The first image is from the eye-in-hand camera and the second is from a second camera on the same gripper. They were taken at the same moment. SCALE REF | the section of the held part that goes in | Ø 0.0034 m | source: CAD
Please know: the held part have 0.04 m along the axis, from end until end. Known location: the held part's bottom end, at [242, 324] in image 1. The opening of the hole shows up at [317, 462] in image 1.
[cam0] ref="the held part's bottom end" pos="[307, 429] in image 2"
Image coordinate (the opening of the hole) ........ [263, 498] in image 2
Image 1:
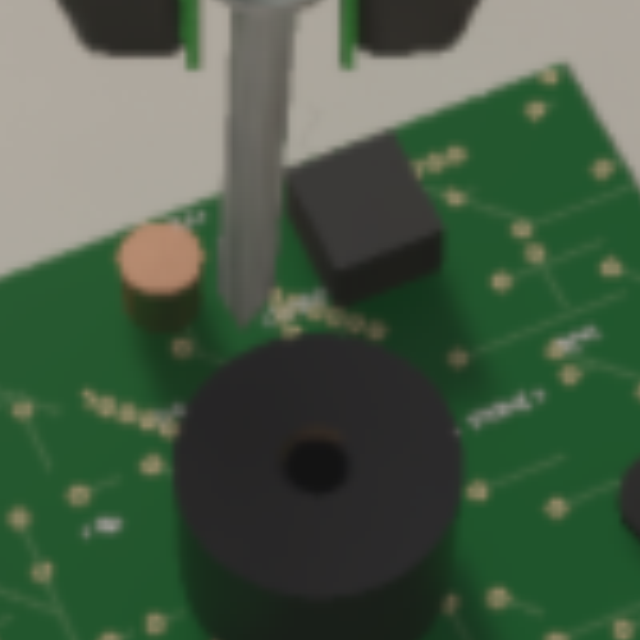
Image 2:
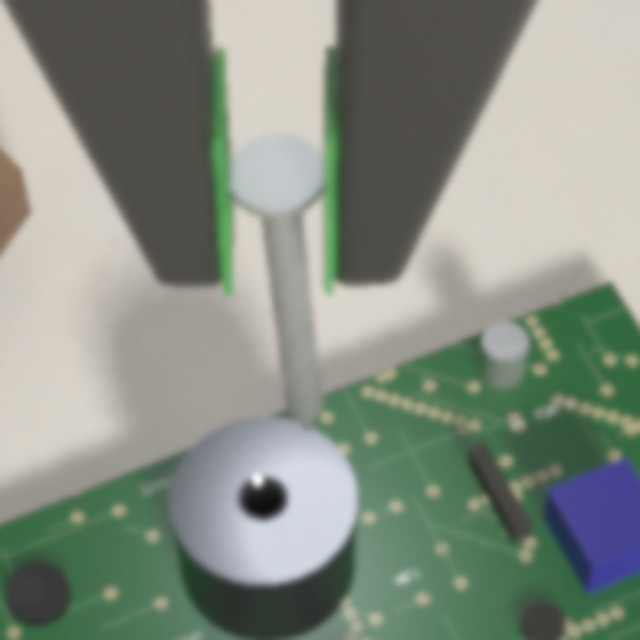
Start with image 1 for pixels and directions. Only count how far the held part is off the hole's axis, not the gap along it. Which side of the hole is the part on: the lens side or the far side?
the far side
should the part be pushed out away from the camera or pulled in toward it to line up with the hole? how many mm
pulled in toward the camera, 1.3 mm
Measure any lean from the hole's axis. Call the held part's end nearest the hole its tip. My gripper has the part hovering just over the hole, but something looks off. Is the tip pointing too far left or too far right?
Too far left.
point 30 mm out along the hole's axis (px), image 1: [323, 228]
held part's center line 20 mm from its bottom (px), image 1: [254, 152]
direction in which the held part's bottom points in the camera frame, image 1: [-0.03, 0.51, 0.86]
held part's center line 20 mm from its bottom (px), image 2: [293, 313]
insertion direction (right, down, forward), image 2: [0.04, 0.52, 0.86]
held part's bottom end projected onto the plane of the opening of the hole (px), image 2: [309, 509]
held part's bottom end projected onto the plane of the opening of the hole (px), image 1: [245, 444]
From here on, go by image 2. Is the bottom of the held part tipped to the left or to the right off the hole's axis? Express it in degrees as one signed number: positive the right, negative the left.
2.5
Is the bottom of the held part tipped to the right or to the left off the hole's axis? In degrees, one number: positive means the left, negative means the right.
-2.5
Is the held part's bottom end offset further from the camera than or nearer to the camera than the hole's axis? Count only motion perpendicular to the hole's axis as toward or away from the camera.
nearer
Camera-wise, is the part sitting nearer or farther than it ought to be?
nearer
